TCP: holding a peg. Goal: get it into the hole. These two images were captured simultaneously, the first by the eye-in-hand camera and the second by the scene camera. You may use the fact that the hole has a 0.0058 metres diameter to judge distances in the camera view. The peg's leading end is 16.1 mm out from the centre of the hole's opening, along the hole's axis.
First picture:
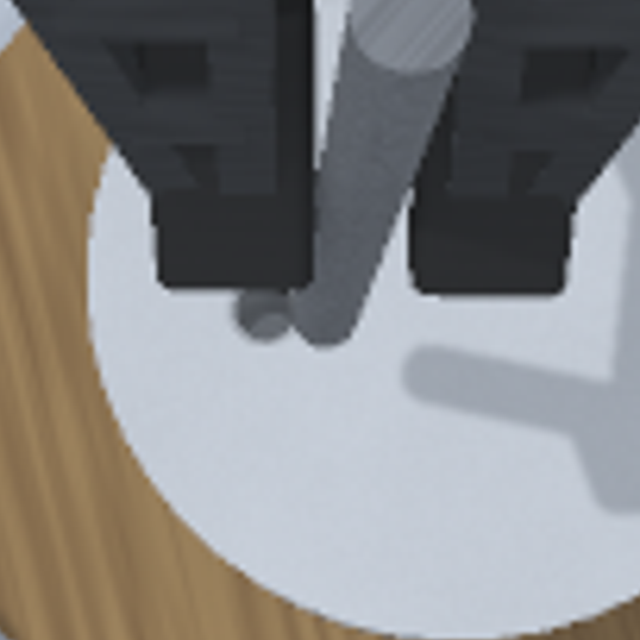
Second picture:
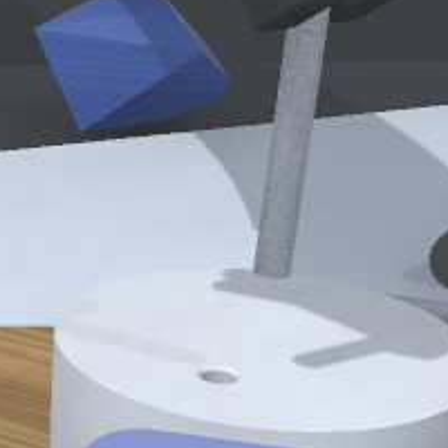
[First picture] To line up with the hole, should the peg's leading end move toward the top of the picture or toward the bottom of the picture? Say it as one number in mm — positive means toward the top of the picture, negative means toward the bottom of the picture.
+3.7
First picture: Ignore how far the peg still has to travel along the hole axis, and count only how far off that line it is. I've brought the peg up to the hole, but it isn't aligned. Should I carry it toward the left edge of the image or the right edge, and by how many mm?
The left edge, 5.8 mm
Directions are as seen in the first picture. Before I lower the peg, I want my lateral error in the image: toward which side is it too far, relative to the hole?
The right.
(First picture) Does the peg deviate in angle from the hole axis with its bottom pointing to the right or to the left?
Left
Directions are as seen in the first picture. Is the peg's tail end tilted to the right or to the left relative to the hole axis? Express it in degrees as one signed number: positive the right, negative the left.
+4
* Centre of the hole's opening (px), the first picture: (266, 309)
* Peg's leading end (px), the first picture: (324, 315)
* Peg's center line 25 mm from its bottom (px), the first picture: (343, 249)
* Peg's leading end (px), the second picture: (271, 273)
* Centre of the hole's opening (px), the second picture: (219, 374)
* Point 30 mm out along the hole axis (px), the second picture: (236, 184)
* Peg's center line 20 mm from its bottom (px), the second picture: (290, 141)
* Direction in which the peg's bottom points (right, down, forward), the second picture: [-0.11, 0.94, 0.32]
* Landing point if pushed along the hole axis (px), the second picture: (261, 372)
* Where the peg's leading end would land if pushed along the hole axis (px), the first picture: (327, 348)
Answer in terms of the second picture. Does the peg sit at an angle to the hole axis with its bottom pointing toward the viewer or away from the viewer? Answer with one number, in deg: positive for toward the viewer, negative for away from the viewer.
+3
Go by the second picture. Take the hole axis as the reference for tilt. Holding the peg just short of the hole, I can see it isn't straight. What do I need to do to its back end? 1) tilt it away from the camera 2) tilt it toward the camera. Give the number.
2
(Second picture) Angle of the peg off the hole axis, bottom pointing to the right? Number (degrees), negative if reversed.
-2
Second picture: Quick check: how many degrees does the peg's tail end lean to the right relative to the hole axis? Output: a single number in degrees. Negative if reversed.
+2
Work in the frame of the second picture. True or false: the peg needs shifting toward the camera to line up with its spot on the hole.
True
